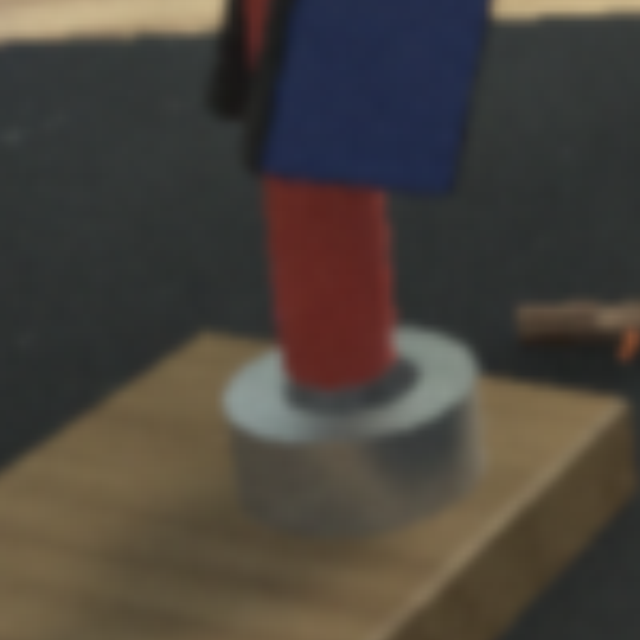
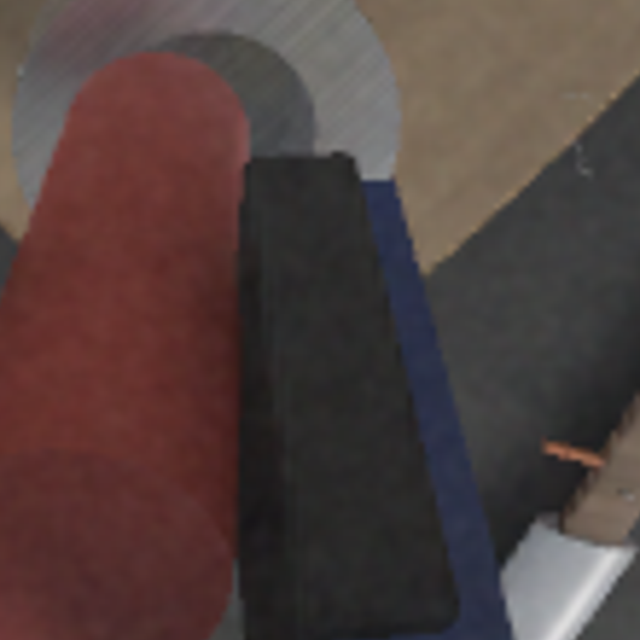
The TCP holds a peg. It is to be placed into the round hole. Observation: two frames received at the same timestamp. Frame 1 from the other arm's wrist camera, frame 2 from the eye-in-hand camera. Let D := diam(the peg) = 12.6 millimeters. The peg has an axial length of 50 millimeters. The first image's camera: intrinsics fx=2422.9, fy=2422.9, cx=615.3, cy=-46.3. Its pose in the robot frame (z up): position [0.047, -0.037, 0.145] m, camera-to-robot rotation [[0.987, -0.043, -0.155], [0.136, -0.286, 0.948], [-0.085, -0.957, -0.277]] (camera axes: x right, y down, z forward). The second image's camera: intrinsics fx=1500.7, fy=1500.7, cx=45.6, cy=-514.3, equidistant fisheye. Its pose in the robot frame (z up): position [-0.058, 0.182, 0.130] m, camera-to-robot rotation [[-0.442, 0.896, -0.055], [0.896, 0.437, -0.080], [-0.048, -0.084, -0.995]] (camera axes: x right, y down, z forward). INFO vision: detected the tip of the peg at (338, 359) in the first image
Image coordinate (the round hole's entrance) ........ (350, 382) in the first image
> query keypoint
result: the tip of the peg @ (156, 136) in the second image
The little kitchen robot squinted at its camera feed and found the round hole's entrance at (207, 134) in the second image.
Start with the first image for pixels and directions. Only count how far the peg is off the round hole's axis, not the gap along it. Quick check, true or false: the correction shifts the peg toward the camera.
False
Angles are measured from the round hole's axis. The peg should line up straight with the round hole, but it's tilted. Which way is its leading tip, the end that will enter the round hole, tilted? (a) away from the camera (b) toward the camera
a
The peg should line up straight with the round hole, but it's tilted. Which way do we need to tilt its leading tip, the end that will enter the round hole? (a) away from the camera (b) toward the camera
b
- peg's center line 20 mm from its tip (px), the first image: (324, 196)
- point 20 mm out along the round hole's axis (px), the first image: (329, 218)
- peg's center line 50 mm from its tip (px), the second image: (68, 573)
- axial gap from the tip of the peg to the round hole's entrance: 4.9 mm
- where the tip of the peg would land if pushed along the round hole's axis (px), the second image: (154, 113)
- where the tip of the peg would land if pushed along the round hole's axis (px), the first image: (343, 399)
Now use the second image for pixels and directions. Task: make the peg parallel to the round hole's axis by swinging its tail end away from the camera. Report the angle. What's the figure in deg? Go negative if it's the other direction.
-1
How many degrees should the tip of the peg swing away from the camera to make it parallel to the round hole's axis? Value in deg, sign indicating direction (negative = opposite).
+1
